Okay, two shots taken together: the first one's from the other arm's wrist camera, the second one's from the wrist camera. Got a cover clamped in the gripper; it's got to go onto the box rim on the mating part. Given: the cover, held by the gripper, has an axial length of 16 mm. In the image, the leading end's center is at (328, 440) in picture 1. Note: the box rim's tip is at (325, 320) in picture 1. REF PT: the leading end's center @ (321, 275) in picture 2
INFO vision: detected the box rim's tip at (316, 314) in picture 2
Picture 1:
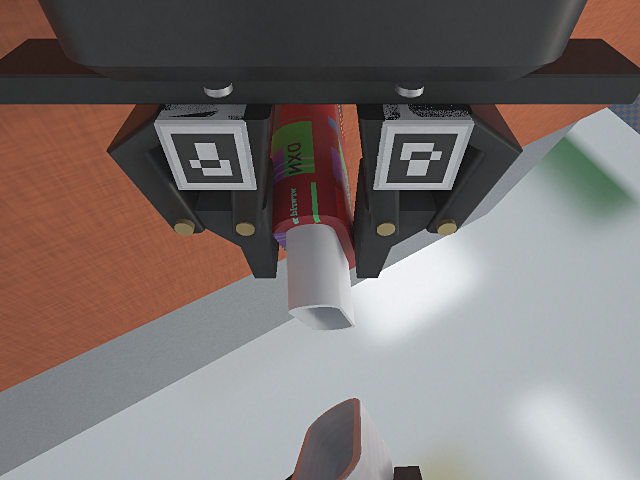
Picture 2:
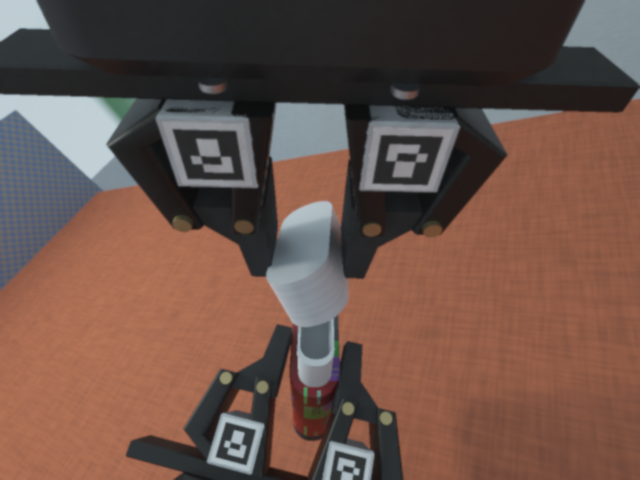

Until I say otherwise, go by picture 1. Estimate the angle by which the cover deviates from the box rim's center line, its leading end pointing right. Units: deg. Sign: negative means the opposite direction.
-27
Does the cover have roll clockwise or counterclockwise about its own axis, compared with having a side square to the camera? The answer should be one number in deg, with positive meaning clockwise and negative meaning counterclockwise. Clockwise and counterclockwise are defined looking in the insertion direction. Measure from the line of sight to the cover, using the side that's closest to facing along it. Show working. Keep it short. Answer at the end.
Across its leading end, its midline runs from (297, 458) to (360, 421)
Square to the camera, that would run from (296, 463) to (358, 418)
So it's rolled about 17° counterclockwise
So: -17
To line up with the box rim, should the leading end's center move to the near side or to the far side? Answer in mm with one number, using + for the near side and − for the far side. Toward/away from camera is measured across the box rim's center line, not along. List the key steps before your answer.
Picture 1: leading end at (328, 440), box rim at (325, 320)
Picture 2: leading end at (321, 275), box rim at (316, 314)
Let g be the gap along the axis, d the offset away from picture 1's camera, and s the offset to the right in picture 1
s ≈ -1.6 mm
In picture 1 it looks 29.9 mm out along the axis: 0.98 g + 0.18 d = 29.9
In picture 2 it looks 13.0 mm out along the axis: 0.49 g + 0.86 d + 0.13 s = 13.0
Solving: g = 30.9 mm, d = -2.3 mm
So: -2.3
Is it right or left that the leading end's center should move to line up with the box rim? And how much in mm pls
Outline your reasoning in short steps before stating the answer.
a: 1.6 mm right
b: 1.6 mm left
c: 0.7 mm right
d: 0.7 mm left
Leading end at (328, 440), box rim at (325, 320)
Gap along the axis ≈ 30.9 mm
Pushed straight on, it lands at (320, 319)
Its miss has a component of 5.6 px left
Scale that way ≈ 3.43 px/mm
Offset = 5.6 / 3.43 = 1.6 mm
So: a
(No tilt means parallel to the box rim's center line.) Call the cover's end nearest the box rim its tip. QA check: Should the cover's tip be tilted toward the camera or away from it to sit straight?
The tip should be tilted 15° away from the camera.
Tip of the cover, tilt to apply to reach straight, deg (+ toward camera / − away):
-15°
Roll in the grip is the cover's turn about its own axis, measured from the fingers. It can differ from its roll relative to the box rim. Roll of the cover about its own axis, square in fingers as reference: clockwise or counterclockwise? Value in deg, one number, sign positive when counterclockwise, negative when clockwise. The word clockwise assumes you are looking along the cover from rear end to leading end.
-4
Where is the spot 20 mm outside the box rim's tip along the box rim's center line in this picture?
(331, 393)
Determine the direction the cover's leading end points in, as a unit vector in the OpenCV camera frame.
[-0.52, -0.85, 0.12]
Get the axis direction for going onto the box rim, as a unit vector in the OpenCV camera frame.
[-0.07, -0.92, 0.39]
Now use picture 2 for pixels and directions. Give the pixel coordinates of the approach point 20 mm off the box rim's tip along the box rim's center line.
(317, 287)
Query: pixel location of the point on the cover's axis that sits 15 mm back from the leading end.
(303, 239)
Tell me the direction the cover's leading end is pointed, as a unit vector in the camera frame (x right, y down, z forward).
[0.38, 0.81, 0.45]
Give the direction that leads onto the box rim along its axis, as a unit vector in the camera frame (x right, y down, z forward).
[-0.03, 0.66, 0.75]
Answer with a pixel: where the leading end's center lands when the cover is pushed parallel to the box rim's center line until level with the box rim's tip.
(319, 320)
